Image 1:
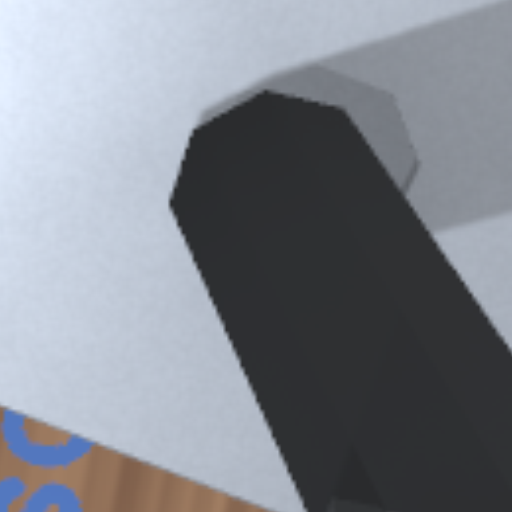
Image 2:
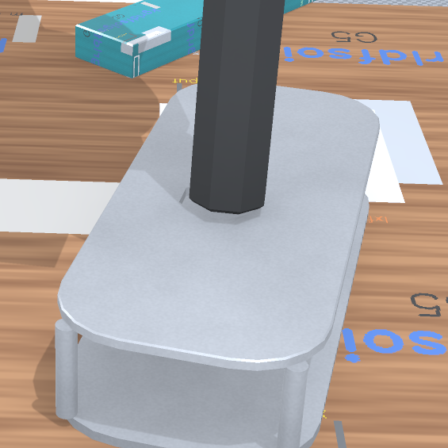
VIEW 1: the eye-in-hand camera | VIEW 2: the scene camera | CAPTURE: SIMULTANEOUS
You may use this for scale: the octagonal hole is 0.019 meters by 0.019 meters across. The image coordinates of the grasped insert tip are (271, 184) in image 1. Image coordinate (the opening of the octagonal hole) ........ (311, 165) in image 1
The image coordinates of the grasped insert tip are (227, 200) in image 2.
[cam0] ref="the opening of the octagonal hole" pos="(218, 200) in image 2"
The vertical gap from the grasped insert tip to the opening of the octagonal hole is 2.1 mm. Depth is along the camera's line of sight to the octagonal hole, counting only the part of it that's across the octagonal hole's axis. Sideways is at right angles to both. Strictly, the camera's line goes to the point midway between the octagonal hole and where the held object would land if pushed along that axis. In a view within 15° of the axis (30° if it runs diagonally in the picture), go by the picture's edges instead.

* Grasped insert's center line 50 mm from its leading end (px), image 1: (387, 390)
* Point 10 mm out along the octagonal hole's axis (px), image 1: (323, 196)
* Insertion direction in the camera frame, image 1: [0.12, -0.32, 0.94]
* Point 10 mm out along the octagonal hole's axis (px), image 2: (221, 165)
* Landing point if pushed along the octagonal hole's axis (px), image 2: (226, 207)
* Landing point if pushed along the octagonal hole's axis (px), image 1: (269, 178)
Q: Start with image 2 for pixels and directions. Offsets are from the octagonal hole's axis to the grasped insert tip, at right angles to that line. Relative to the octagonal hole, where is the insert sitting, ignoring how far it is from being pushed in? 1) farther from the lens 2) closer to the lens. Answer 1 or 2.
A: 2
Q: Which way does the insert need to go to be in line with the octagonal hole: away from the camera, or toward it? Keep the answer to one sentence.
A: It needs to go away from the camera.
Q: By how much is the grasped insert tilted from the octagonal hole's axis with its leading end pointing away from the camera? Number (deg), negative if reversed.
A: -5.5
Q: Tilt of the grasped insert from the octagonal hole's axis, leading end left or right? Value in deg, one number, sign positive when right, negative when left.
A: -1.0
